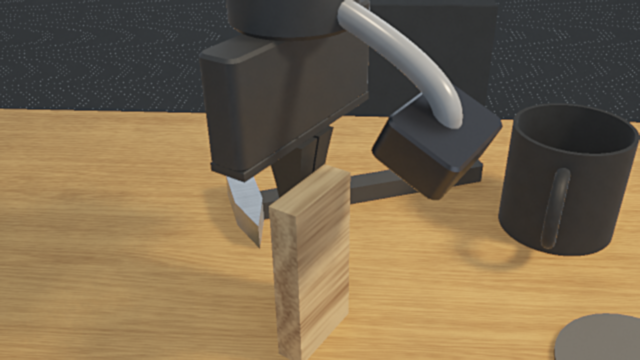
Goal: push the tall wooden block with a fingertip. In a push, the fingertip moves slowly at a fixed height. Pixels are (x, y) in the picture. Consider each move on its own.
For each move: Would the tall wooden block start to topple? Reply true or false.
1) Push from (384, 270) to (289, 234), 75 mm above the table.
true
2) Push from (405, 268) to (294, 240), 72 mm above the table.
true
